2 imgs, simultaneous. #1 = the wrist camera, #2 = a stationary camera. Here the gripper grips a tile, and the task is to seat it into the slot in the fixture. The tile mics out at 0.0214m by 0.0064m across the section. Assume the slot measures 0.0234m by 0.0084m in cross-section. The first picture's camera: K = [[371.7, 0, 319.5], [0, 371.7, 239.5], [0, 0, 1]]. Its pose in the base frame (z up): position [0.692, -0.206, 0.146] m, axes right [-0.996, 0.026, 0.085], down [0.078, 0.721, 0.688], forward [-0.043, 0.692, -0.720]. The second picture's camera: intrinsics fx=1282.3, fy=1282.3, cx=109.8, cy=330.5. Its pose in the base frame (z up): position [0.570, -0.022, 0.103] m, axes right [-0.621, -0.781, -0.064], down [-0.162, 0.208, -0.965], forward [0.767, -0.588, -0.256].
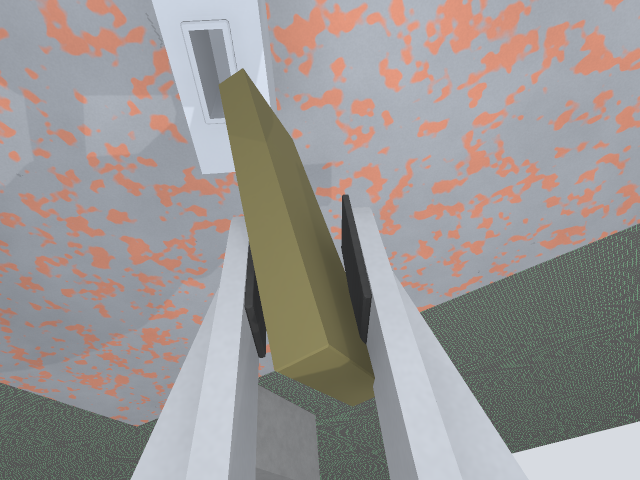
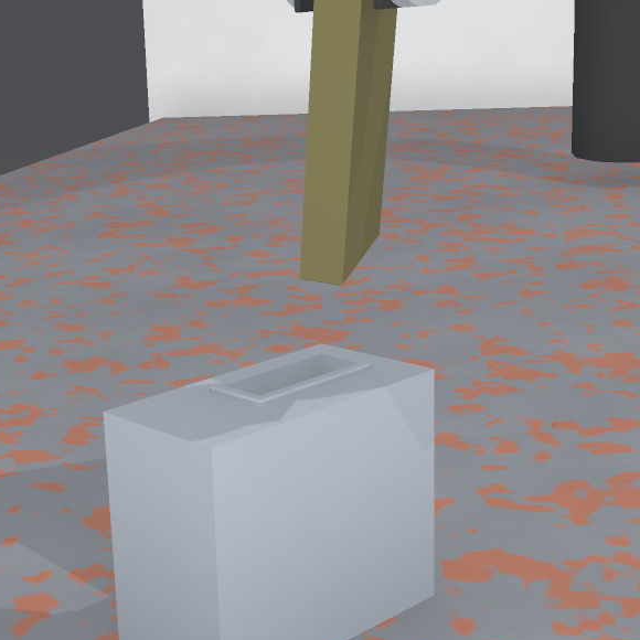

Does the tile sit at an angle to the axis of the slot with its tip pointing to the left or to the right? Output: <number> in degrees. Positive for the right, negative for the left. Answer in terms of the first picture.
-11

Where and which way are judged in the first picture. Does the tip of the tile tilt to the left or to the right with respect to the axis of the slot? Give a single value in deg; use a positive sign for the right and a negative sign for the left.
-11

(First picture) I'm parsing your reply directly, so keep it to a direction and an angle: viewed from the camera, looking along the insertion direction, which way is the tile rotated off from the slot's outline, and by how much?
counterclockwise 26°

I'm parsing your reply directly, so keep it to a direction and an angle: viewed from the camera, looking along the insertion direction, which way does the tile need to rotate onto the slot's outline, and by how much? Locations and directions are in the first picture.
clockwise 26°

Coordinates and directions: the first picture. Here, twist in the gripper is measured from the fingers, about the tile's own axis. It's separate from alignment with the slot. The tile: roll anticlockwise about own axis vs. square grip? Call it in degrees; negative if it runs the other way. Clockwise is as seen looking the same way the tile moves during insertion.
26

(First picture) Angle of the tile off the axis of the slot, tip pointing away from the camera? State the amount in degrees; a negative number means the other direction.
-1

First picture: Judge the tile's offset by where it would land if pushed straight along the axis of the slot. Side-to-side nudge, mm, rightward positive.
-12 mm

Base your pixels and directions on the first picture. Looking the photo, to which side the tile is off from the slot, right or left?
Right
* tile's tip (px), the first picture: (258, 113)
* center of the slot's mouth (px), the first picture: (215, 77)
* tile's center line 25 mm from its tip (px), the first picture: (279, 179)
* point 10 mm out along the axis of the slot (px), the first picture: (211, 92)
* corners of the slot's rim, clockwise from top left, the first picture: (188, 30), (222, 28), (238, 117), (210, 118)
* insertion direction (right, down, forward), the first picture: [-0.09, -0.69, 0.72]
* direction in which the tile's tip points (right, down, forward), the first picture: [-0.26, -0.72, 0.64]
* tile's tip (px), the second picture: (340, 256)
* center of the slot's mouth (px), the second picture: (292, 373)
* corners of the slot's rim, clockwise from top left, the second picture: (223, 385), (321, 354), (359, 362), (259, 395)
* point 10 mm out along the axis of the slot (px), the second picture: (290, 315)
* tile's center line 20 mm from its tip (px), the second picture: (349, 130)
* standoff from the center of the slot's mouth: 21 mm
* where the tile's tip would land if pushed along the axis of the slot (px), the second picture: (343, 390)
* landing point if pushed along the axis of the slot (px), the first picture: (261, 79)
